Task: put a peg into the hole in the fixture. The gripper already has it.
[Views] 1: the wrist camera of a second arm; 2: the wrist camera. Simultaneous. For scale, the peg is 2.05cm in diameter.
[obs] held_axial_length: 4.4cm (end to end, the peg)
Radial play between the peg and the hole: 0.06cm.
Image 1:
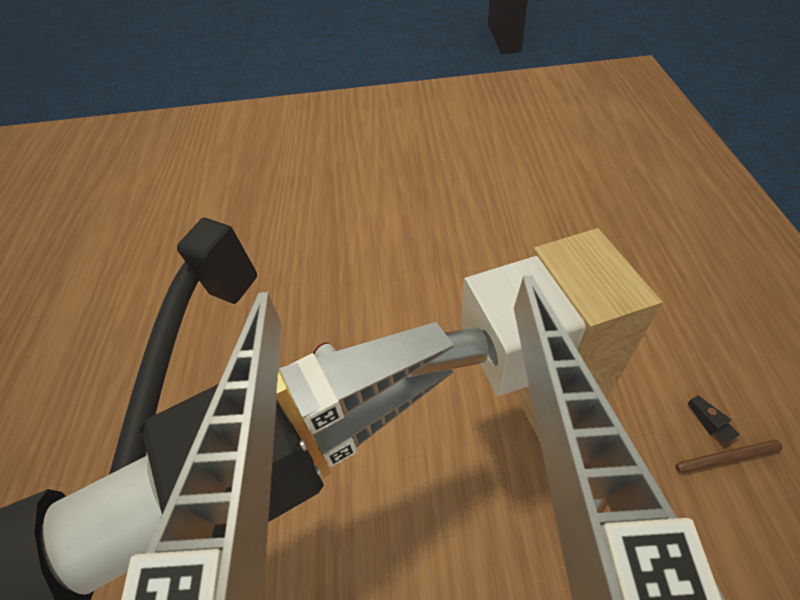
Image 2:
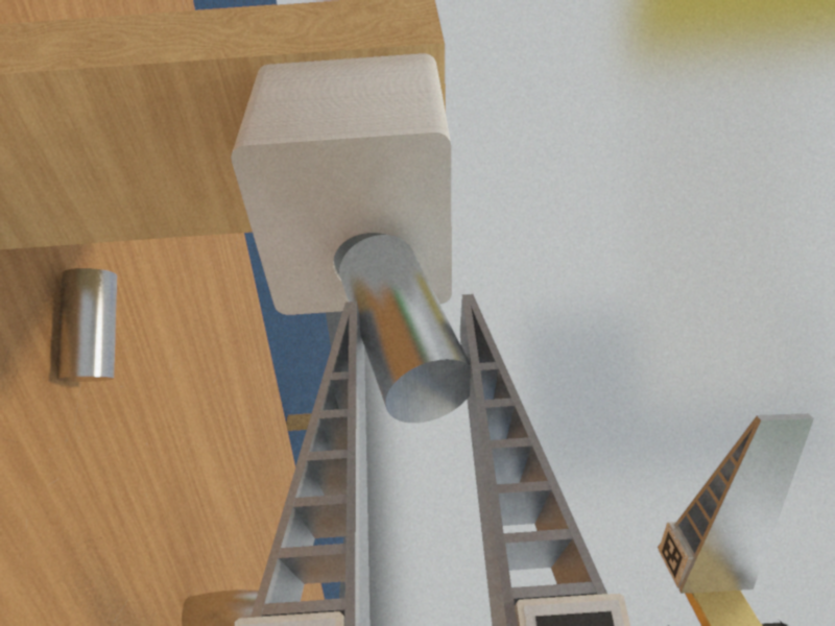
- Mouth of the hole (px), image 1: [489, 348]
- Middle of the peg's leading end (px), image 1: [478, 345]
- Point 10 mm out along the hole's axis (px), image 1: [472, 354]
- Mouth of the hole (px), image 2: [372, 264]
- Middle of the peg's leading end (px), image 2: [377, 266]
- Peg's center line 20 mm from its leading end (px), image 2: [399, 317]
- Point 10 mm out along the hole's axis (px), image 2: [372, 289]
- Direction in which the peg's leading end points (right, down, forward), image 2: [-0.30, -0.66, 0.68]
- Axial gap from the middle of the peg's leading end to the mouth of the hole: 5.1 mm
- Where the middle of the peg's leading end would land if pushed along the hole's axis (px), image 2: [377, 254]
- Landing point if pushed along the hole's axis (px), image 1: [487, 342]
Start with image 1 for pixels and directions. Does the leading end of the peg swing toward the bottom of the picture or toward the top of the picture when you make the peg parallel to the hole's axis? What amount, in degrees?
7.1° up
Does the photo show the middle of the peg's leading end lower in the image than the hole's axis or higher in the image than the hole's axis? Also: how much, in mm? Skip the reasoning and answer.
3.6 mm higher
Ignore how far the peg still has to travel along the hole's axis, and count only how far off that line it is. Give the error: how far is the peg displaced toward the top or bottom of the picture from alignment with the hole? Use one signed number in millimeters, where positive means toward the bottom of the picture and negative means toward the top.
-3.6 mm
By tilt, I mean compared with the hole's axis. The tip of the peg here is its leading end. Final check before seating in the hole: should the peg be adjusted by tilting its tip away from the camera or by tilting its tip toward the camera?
It should be adjusted by tilting its tip 13.1° toward the camera.
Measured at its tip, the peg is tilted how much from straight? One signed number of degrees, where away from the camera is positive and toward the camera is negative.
+13.1°
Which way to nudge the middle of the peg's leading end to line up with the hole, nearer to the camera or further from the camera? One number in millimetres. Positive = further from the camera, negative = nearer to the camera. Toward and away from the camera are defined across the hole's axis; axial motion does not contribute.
-0.3
